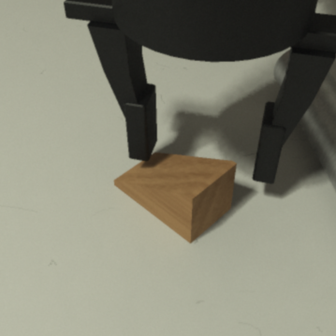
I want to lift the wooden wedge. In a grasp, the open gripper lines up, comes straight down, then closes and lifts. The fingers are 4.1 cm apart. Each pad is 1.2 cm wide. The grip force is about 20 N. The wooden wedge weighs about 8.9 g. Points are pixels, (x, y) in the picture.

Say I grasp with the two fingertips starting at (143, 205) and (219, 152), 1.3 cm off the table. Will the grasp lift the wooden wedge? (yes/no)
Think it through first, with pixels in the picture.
Way in: clear.
The fingers overlap it by 0.8 cm from their tips.
Width at the pads: 2.3 cm
Once gripped, the pads press on it head-on.
Weight: about 8.9 g
Center of mass: (181, 189), 0.1 cm horizontally from the middle of where it's gripped
The pads can hold that.
Answer: yes
